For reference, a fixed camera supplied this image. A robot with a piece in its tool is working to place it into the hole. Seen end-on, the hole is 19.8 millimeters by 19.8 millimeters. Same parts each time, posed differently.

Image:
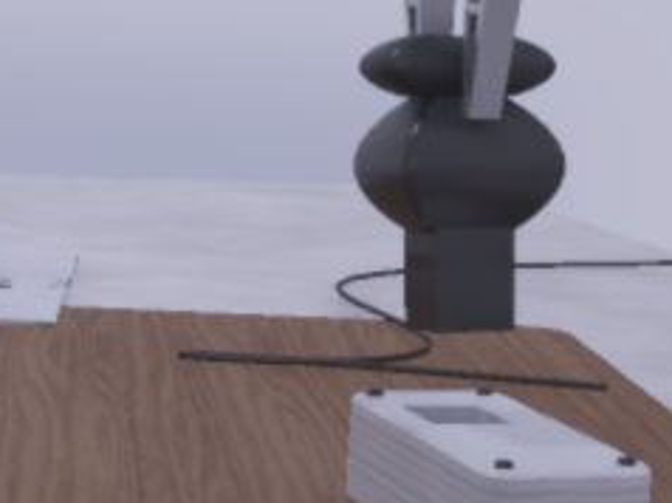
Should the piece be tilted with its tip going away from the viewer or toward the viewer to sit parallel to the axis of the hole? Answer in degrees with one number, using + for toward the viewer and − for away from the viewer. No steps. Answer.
-5
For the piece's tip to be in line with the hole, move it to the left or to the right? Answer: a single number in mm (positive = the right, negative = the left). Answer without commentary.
0.6
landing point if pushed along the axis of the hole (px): [453, 416]

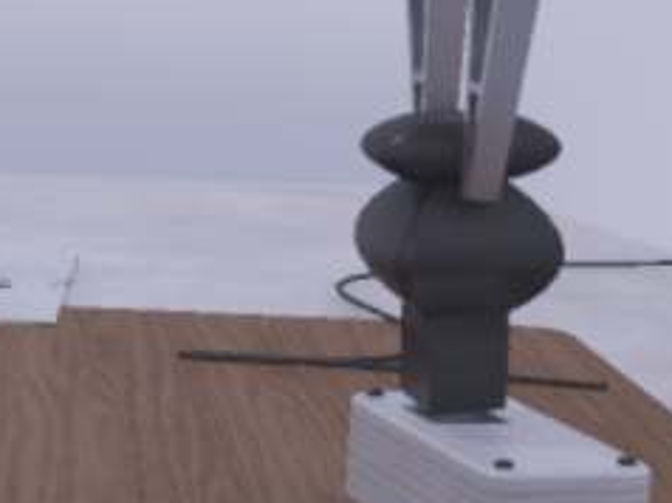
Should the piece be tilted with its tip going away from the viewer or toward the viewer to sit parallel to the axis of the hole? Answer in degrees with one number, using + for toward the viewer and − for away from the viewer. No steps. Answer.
7
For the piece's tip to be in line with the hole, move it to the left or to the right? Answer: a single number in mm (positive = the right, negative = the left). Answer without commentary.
1.1
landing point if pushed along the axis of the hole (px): [451, 412]

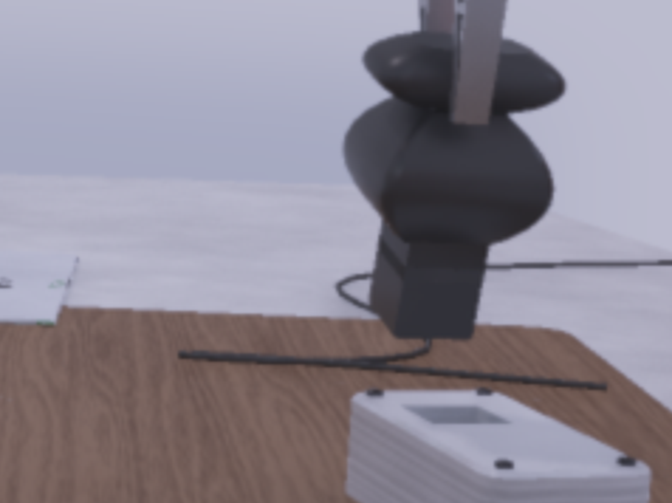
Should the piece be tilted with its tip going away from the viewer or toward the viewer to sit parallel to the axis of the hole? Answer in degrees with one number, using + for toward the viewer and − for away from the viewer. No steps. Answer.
13
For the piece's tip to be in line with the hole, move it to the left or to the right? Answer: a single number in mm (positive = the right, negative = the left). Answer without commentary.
10.0
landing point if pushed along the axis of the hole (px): [412, 414]

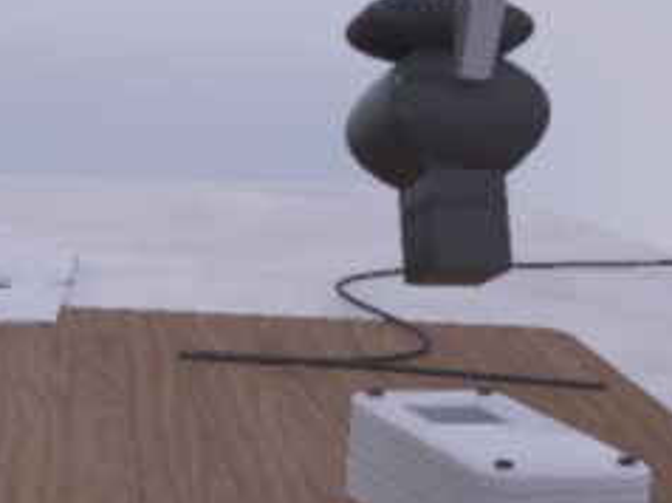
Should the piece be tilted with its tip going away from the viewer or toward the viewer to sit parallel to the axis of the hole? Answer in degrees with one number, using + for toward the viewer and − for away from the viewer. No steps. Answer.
-20
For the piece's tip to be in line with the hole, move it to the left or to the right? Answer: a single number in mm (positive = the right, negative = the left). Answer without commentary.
1.7
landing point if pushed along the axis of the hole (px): [449, 412]

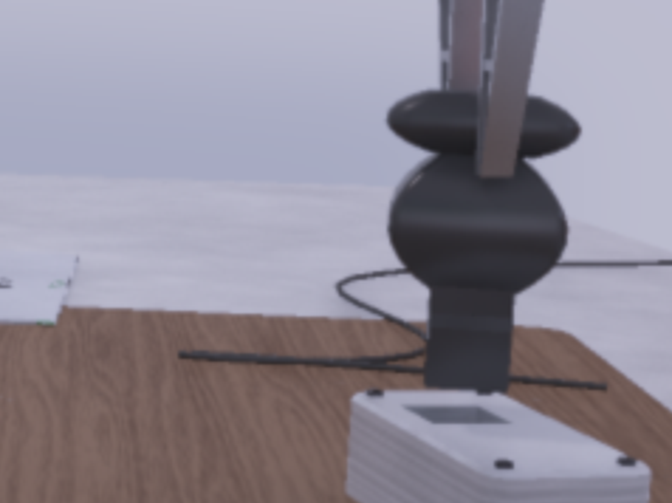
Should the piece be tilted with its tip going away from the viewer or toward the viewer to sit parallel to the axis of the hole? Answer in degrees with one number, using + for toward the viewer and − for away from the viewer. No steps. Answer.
0
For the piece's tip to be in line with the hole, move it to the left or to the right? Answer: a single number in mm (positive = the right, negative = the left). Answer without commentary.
-1.6
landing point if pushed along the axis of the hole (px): [462, 414]

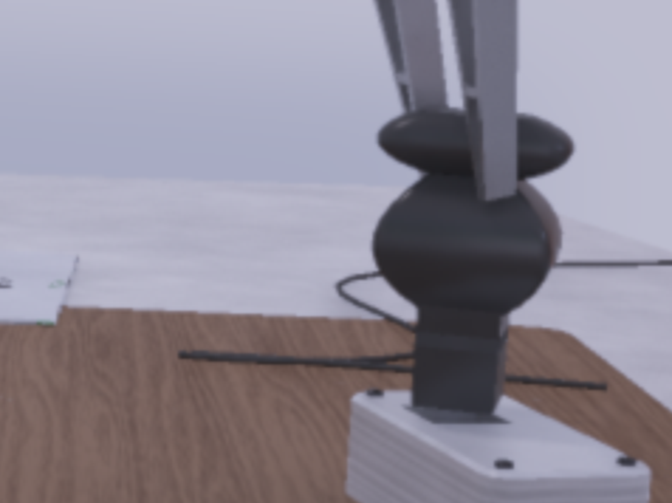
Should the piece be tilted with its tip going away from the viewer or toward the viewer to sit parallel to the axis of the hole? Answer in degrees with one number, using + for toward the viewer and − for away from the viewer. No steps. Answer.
2
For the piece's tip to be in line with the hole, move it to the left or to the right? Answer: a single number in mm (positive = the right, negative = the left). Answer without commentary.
-0.1
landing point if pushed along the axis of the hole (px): [456, 414]

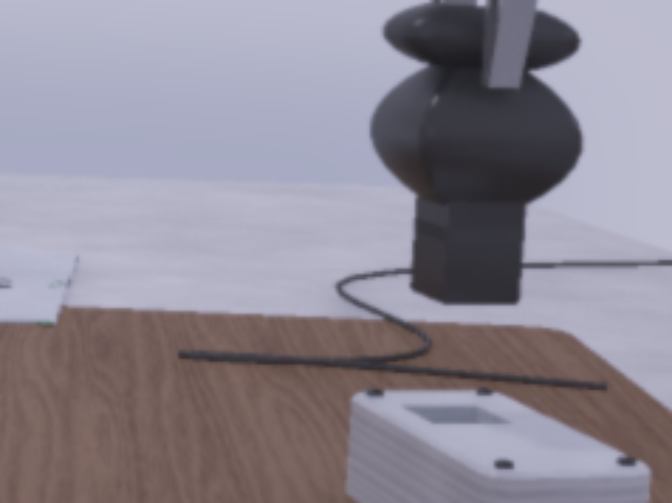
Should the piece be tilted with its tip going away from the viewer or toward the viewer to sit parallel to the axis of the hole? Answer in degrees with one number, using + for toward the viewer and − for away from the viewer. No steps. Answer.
0
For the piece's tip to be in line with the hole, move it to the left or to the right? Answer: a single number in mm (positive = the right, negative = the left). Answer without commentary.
0.0
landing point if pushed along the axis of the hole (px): [456, 414]

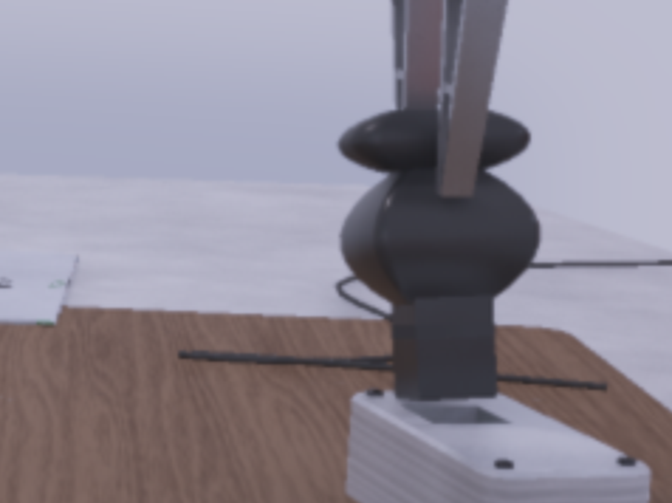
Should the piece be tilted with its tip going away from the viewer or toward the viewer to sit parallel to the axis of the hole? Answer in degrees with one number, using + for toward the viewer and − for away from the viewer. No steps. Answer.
-9
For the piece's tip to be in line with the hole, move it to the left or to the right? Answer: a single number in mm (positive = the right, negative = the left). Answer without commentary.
2.7
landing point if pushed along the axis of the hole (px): [444, 408]
